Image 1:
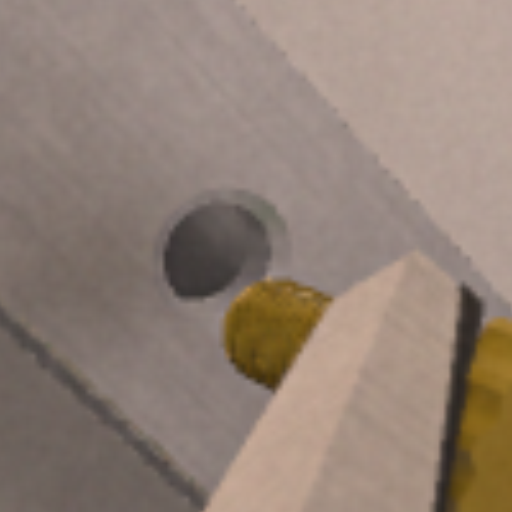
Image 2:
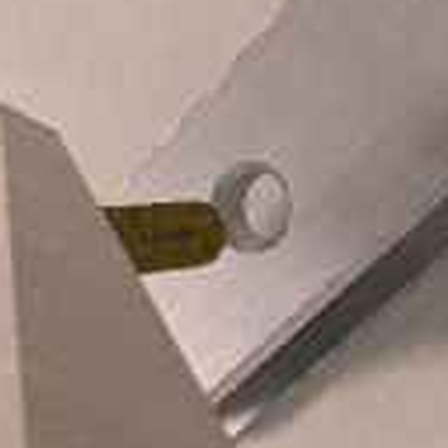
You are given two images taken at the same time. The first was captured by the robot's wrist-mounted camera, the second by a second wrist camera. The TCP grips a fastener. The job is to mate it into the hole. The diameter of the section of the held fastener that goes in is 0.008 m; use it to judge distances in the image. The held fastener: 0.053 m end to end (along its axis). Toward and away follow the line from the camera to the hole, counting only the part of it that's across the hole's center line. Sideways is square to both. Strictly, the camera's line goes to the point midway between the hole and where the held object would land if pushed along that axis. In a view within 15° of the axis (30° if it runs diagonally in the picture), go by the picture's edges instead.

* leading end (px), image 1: (270, 328)
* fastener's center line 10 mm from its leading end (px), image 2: (152, 238)

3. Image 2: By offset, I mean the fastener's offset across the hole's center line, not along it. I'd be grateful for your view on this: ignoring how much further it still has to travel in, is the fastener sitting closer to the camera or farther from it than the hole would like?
closer

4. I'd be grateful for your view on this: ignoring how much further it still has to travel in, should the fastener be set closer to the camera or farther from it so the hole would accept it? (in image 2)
farther
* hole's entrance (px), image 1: (223, 258)
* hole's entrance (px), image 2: (250, 207)
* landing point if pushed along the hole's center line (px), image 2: (268, 226)
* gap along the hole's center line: 17.2 mm
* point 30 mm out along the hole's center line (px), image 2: (118, 218)
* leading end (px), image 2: (198, 233)
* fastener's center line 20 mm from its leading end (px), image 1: (376, 380)
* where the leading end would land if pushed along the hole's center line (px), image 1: (196, 293)

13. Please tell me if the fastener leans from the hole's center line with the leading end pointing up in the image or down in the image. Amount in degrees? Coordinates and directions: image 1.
0 degrees
